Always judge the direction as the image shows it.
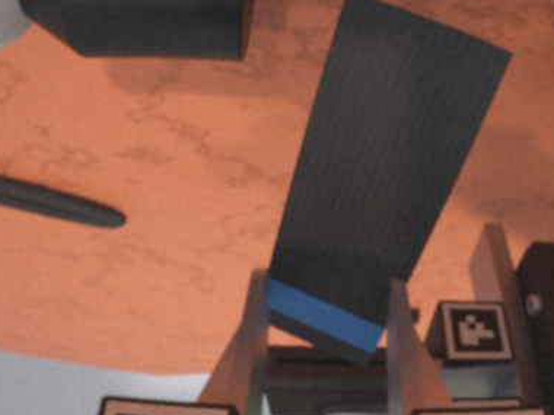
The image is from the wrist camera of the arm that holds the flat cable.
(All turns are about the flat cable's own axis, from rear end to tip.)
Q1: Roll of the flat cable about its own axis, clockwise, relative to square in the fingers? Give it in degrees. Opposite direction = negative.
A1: 17
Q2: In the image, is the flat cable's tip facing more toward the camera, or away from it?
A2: Away
